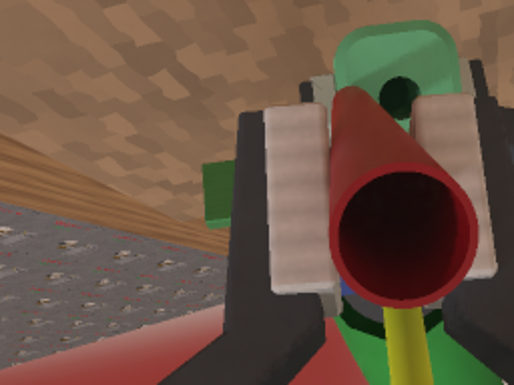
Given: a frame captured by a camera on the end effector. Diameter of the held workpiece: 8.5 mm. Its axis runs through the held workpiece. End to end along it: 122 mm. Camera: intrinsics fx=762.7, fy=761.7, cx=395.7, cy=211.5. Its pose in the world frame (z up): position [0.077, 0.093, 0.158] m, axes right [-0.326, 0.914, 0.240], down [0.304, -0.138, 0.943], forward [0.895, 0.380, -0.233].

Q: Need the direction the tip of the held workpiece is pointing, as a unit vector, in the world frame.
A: [0.84, 0.33, -0.43]

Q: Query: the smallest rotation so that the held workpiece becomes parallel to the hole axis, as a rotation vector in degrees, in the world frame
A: [0, 0, 0]

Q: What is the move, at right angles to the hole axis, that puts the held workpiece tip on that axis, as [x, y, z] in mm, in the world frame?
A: [-3.4, 10.1, 0.9]

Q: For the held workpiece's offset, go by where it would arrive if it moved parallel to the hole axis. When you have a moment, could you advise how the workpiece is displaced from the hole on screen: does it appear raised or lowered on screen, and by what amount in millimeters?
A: Lowered, 1.4 mm

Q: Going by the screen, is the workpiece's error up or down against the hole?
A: The error is down on the screen.

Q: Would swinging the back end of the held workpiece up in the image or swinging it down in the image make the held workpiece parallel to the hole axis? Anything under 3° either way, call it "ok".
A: ok

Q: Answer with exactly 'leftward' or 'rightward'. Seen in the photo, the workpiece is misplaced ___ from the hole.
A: leftward

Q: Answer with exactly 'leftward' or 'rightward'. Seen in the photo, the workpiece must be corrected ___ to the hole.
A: rightward
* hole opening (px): (400, 98)
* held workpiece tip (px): (351, 105)
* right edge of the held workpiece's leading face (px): (371, 105)
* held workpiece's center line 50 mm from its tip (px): (360, 126)
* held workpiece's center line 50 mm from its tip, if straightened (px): (360, 126)
